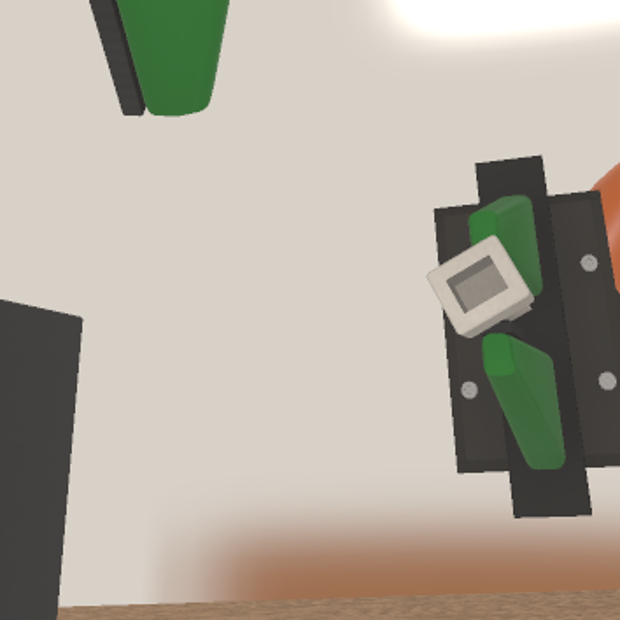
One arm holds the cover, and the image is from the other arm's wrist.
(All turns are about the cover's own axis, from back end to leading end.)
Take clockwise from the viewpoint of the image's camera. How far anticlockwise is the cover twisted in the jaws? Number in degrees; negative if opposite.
25

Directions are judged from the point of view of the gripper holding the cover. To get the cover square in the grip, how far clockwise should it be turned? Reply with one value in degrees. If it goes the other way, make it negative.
-25
